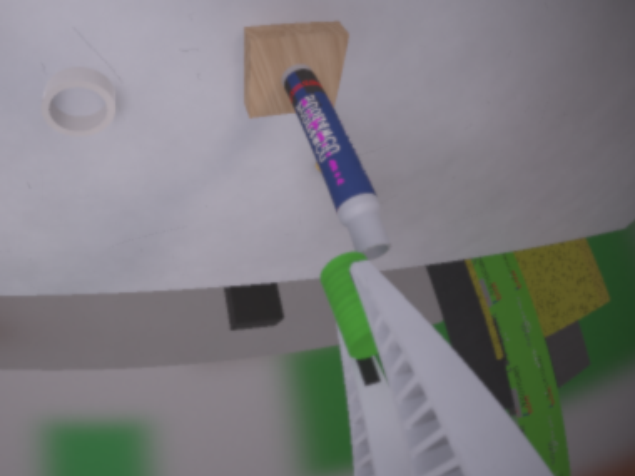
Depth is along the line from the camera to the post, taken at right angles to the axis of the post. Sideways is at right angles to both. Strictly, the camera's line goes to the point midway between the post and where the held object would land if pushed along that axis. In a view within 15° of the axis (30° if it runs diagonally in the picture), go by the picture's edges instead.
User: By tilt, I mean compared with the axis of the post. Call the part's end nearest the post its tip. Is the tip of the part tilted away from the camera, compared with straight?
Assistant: Yes

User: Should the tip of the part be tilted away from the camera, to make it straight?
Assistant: No

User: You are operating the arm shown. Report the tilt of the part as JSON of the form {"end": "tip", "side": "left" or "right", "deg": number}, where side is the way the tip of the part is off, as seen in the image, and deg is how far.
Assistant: {"end": "tip", "side": "left", "deg": 8}

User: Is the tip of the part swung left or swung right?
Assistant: It's swung left.

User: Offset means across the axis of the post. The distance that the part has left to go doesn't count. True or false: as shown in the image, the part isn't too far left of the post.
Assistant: False

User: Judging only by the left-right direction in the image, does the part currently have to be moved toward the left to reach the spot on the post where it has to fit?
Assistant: No
